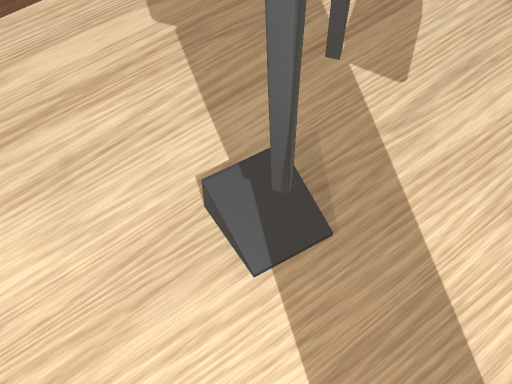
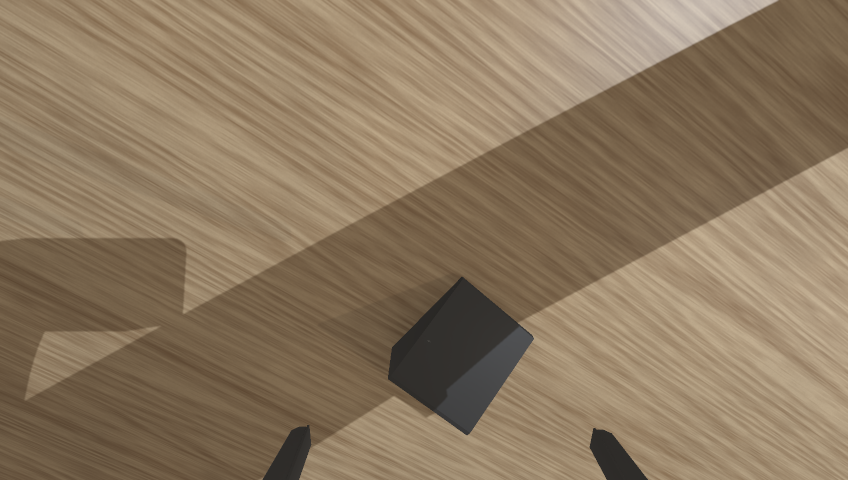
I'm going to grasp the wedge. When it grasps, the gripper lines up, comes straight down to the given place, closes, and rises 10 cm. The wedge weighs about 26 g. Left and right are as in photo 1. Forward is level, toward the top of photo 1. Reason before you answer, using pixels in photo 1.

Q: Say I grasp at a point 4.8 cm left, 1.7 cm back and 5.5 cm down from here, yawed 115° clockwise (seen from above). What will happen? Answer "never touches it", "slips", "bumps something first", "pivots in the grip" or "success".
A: Open fingertips: (149, 180) and (264, 272)
Their height above the table: 1.3 cm
Way in: clear.
Between the pads: nothing. They close 0.3 cm to the side of it.
Answer: never touches it
